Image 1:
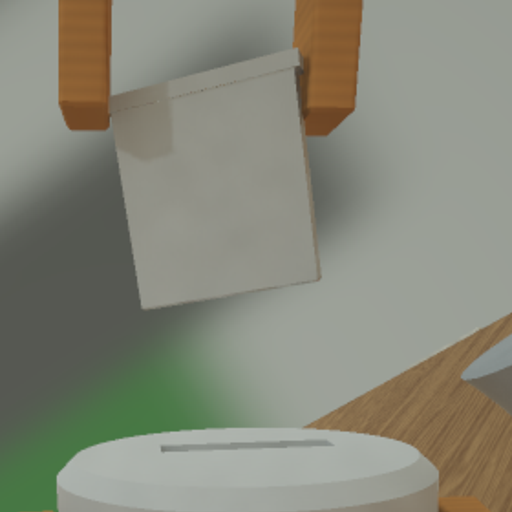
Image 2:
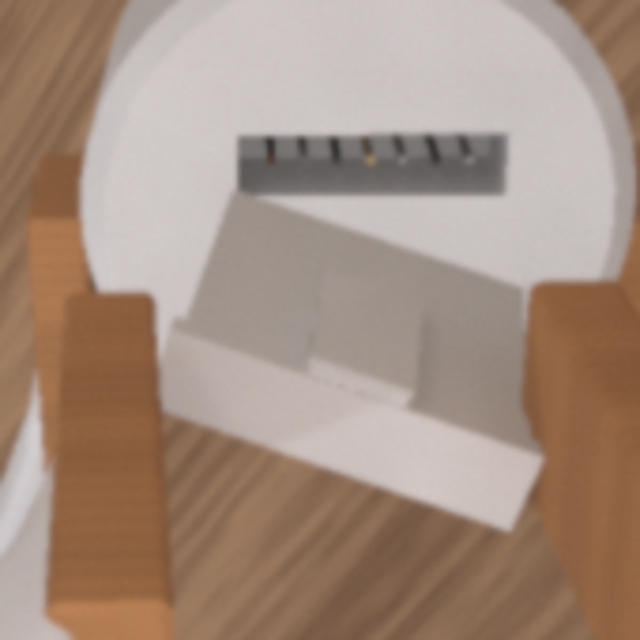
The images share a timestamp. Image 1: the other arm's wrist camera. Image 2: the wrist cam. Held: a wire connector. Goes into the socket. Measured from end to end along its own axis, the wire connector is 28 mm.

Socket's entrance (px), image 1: (245, 445)
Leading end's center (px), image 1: (230, 295)
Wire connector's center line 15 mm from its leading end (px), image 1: (215, 180)
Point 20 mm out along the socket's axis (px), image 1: (244, 303)
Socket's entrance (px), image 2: (371, 165)
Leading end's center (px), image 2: (365, 266)
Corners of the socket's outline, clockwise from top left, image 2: (236, 135), (509, 133), (505, 195), (236, 196)
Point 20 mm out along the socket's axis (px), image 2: (390, 245)
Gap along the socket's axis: 21 mm
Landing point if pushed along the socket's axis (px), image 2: (348, 180)
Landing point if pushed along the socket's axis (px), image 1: (232, 447)
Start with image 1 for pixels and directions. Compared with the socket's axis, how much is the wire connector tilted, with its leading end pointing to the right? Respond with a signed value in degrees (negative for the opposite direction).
7
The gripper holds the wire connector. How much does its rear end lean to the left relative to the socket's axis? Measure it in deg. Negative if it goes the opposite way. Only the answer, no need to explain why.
7
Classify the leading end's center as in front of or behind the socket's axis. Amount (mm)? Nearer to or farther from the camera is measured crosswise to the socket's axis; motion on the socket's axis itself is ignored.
2 mm in front
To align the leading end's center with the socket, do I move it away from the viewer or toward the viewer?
Away
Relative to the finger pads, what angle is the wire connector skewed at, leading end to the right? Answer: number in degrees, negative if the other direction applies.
11
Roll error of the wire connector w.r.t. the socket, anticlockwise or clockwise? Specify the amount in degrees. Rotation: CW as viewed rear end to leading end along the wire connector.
18 deg clockwise
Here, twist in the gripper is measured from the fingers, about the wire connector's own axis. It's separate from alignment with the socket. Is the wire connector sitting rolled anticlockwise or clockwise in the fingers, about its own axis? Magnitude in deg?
17 deg clockwise
